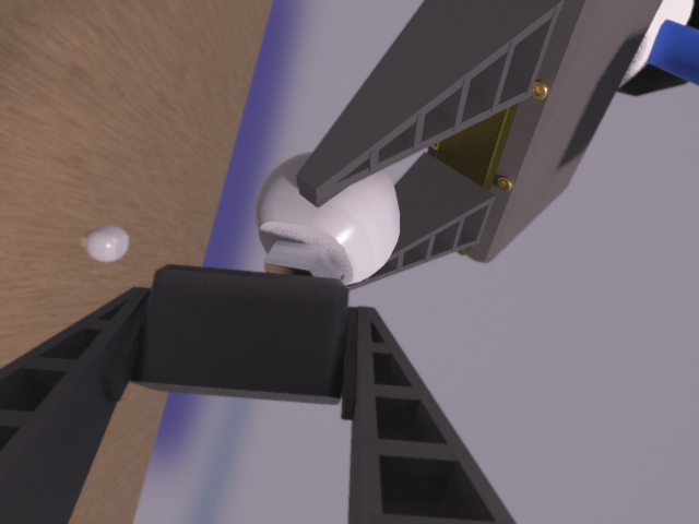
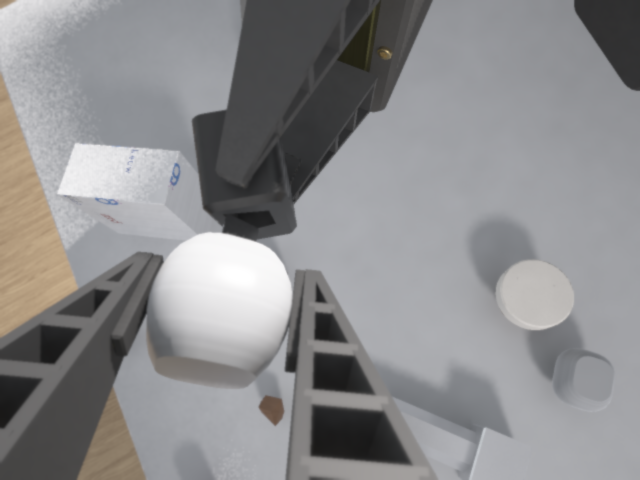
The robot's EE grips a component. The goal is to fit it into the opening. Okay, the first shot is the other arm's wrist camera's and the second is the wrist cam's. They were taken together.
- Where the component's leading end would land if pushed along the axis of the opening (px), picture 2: [235, 221]
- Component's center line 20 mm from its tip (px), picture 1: [327, 220]
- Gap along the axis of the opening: 3.5 mm
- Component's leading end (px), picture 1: [291, 277]

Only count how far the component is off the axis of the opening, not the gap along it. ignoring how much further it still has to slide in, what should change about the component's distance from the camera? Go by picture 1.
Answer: make it closer
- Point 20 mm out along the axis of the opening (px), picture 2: [264, 297]
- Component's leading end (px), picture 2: [237, 235]
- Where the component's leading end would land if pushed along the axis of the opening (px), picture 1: [289, 292]
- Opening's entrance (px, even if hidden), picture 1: [279, 286]
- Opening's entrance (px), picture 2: [252, 220]
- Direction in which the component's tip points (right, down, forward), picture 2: [0.11, -0.85, 0.51]

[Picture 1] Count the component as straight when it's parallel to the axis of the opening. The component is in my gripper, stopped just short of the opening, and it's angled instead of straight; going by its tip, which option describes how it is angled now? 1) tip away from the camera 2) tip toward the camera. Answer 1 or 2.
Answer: 2

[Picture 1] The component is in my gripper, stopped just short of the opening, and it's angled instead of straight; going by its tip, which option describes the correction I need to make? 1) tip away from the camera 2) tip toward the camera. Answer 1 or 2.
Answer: 1
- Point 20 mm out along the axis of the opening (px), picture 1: [289, 206]

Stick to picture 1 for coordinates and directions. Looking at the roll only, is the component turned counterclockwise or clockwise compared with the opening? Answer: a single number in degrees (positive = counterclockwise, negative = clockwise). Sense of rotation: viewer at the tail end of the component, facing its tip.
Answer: -22
